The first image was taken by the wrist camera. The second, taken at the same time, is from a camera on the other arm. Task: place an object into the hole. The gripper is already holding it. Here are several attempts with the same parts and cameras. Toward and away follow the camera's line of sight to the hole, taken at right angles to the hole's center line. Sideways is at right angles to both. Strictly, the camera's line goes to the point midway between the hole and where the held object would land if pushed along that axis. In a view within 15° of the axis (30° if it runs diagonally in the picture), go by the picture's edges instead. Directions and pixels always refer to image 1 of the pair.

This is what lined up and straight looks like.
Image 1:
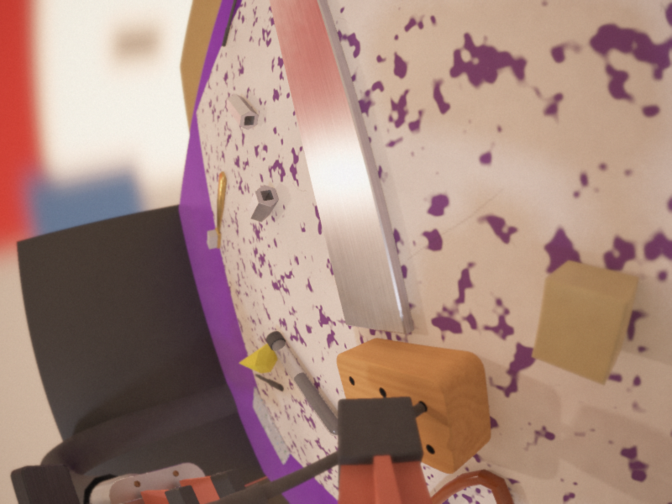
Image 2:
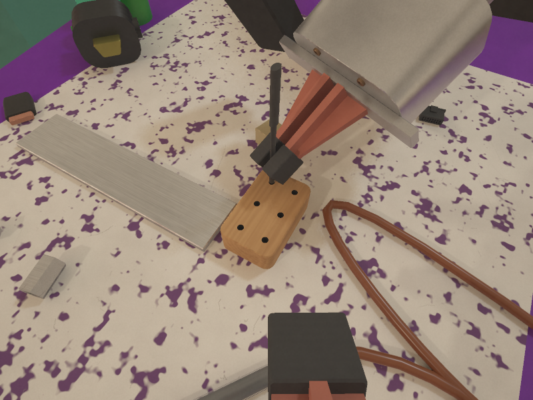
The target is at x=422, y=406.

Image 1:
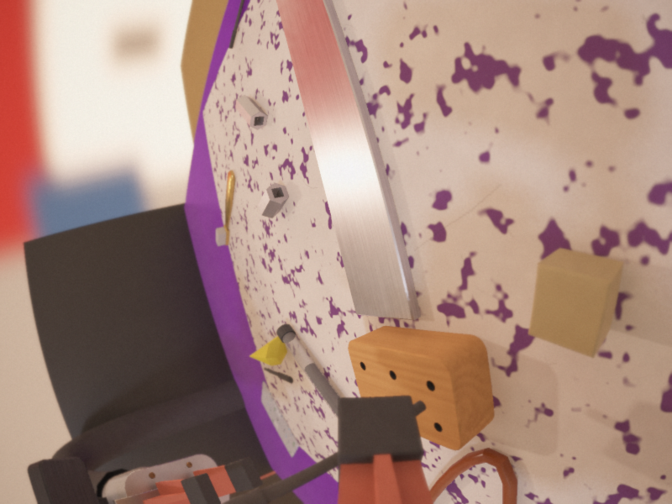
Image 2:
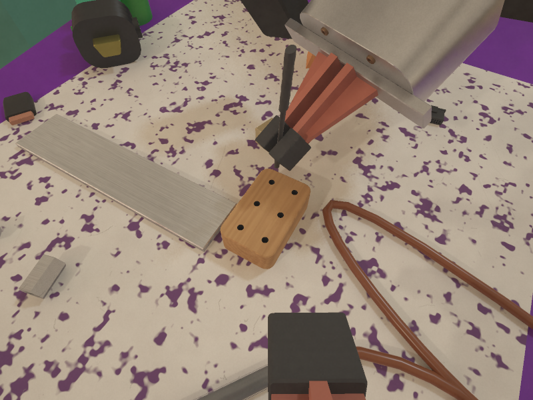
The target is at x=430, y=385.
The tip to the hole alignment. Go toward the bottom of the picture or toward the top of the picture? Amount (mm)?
up, 3.8 mm
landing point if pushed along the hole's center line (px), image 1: x=444, y=389
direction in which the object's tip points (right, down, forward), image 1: [0.84, -0.30, 0.45]
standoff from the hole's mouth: 10.3 mm

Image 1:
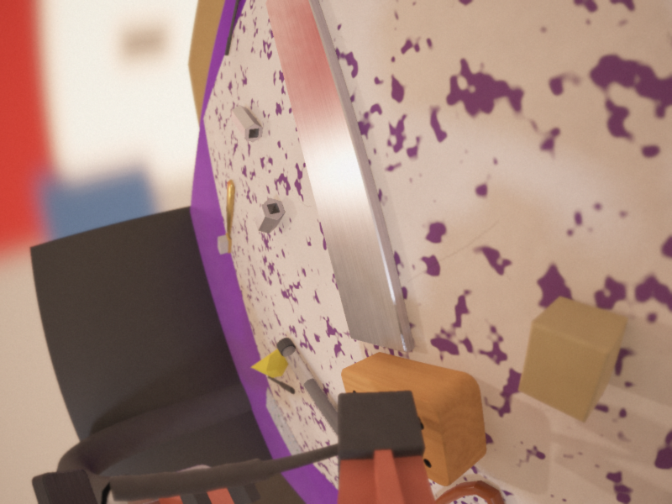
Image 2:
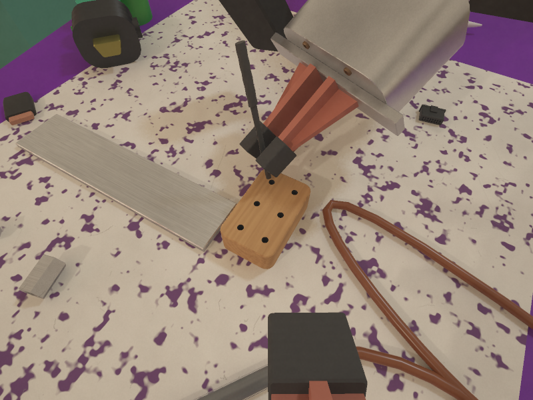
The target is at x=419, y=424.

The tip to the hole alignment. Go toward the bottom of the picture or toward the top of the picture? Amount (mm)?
down, 1.6 mm
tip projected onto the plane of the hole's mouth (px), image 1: x=420, y=418
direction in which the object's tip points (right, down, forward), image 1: [0.80, 0.08, 0.60]
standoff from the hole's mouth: 1.6 mm
